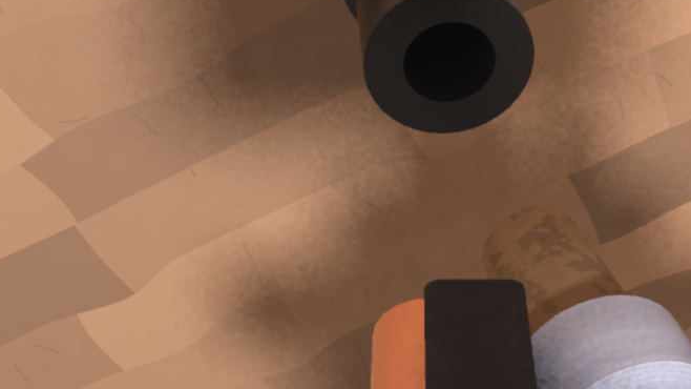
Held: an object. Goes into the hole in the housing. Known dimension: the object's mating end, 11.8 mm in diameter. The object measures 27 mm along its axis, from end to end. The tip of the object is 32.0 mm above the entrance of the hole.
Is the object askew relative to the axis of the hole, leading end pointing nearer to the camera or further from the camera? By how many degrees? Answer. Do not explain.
3 degrees further

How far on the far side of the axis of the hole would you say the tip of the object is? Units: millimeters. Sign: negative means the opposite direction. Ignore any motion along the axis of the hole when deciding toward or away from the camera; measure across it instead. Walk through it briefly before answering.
Leading end at (531, 249), hole at (449, 62)
Gap along the axis ≈ 32.0 mm
Pushed straight in, it lands at (481, 87)
Its miss has a component of 32.8 px further from the camera
Scale that way ≈ 6.25 px/mm
Offset = 32.8 / 6.25 = 5.2 mm
Answer: 5.2

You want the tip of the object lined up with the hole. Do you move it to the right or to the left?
left
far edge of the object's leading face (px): (541, 286)
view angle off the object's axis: 42 degrees
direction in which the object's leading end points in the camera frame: [-0.22, -0.45, 0.87]
